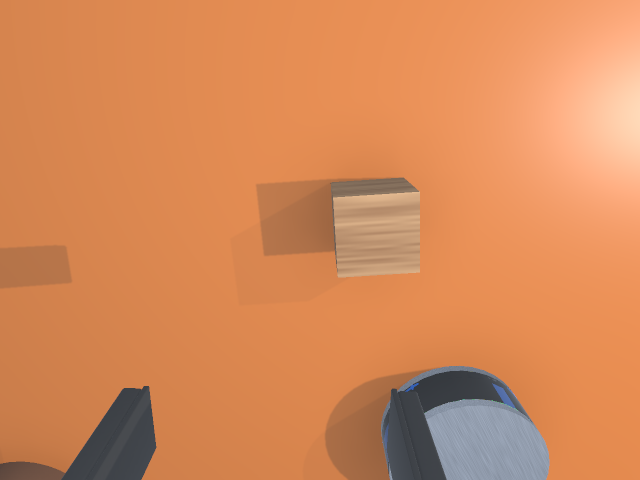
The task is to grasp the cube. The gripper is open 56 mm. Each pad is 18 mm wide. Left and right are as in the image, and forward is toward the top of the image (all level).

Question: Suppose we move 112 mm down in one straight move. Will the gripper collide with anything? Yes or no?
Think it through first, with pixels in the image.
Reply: Path of the gripper's tip: (271, 418) to (294, 258)
Height above the table: 134 mm to 22 mm
After 97 mm, a finger hits the cube at (355, 276).
Answer: Yes
